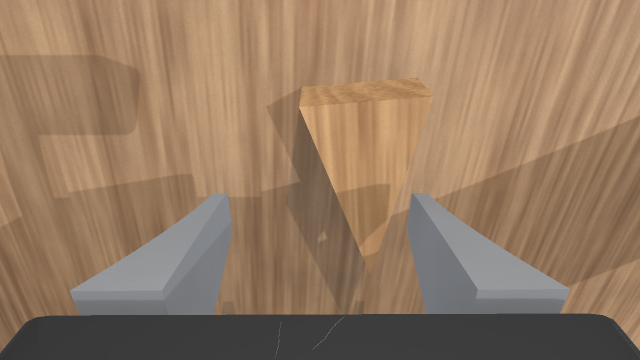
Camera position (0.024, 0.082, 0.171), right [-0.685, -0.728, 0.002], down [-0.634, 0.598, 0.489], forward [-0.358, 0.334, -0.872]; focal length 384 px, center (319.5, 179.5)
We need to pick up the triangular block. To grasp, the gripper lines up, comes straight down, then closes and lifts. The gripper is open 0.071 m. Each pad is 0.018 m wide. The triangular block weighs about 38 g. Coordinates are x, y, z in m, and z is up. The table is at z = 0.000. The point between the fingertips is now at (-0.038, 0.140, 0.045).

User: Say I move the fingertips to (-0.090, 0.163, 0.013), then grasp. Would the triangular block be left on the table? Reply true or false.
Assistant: false

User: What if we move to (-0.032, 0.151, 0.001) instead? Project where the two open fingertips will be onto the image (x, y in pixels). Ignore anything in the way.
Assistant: (222, 167) and (364, 166)

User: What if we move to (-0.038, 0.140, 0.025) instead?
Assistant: (239, 187) and (400, 186)

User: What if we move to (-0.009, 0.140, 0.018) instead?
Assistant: (190, 135) and (355, 134)

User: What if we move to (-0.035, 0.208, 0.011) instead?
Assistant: (153, 246) and (287, 245)
